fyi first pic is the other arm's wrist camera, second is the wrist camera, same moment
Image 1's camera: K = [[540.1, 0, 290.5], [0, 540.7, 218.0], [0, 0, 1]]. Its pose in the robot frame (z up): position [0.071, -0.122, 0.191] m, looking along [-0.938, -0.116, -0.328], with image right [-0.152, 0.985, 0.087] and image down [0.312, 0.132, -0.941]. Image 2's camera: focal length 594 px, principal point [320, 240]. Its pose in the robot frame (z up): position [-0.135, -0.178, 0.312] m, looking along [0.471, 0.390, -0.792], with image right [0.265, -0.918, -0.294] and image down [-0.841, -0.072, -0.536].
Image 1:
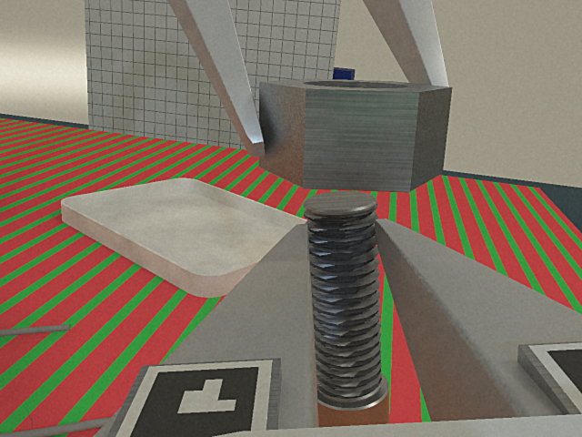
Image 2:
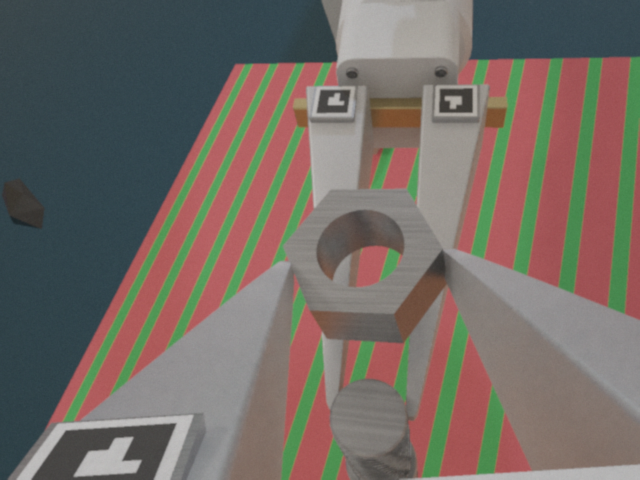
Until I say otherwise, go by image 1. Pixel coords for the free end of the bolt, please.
[339, 199]
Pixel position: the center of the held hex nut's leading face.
[350, 171]
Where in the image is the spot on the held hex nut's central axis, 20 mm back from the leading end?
[355, 86]
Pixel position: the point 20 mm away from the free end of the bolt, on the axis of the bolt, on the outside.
[336, 136]
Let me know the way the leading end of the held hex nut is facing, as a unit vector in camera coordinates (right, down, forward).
[-0.03, 0.95, 0.30]
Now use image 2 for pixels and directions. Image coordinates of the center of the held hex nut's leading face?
[372, 281]
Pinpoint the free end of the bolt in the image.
[368, 416]
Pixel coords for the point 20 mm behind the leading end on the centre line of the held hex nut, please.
[359, 247]
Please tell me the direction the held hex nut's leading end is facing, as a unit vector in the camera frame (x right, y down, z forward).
[0.24, 0.51, 0.83]
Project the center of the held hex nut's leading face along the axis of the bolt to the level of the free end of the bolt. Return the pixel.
[375, 305]
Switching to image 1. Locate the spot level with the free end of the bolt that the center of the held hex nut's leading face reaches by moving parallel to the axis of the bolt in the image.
[352, 237]
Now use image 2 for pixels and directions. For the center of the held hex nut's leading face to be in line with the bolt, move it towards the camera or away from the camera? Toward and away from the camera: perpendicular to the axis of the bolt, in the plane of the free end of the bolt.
Towards
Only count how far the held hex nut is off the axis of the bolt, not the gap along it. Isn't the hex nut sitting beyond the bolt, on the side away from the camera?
Yes
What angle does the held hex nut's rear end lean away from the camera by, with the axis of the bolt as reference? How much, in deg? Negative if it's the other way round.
1
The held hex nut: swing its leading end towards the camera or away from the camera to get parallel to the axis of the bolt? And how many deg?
Away, 1 deg
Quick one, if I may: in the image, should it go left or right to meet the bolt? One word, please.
left
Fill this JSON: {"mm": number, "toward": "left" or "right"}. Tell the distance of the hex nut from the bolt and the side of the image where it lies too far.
{"mm": 9, "toward": "right"}
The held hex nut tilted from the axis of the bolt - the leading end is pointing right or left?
Right
